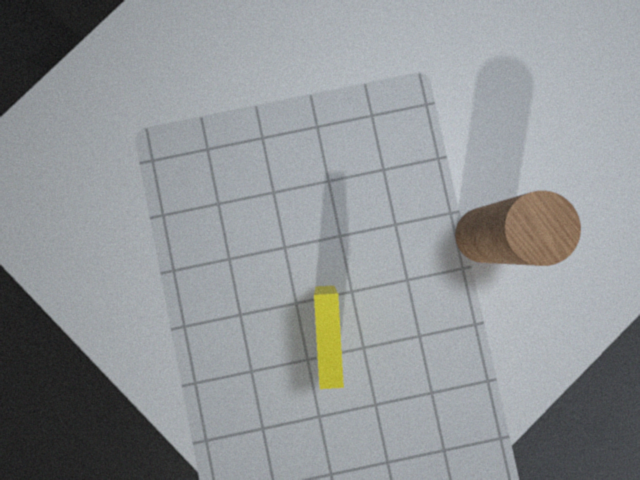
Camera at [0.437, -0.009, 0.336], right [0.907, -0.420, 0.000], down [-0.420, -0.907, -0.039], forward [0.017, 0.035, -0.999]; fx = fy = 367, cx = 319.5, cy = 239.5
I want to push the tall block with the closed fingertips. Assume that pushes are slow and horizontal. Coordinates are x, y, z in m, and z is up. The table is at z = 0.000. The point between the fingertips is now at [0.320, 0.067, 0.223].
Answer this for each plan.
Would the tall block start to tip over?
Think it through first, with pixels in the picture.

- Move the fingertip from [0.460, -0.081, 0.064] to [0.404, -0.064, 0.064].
Center of mass: [327, 330]
Path: [389, 330] to [310, 342]
The push is 0.064 m up, and the edge of the base is 0.010 m past the center of mass.
Tipping takes table friction over about 0.2, and most tables have more.
Answer: Yes.
